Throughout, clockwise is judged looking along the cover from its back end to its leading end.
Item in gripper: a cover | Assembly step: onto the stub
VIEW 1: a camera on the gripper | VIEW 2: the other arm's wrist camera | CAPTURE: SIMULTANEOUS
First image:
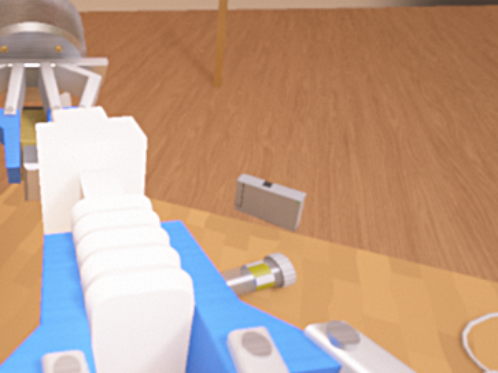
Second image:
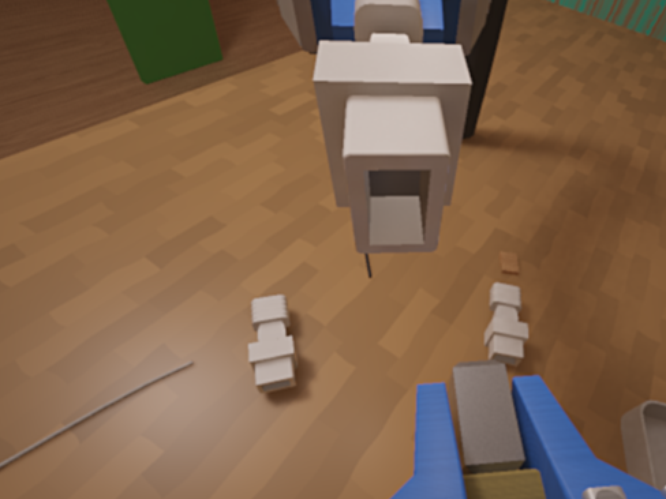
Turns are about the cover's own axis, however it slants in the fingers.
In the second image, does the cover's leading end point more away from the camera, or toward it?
toward
